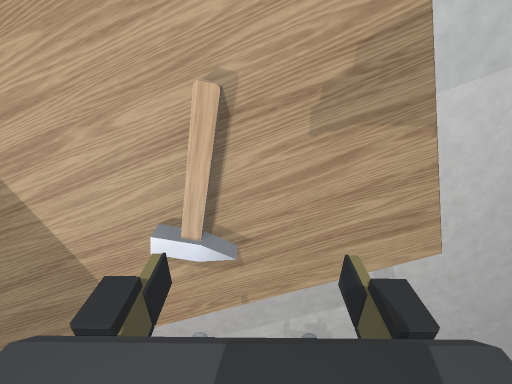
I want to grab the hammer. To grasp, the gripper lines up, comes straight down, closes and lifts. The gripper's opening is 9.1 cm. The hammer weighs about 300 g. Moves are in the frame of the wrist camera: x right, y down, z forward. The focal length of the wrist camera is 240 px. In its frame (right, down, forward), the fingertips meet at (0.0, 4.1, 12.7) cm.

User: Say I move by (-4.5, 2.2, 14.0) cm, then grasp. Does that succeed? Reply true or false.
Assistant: false
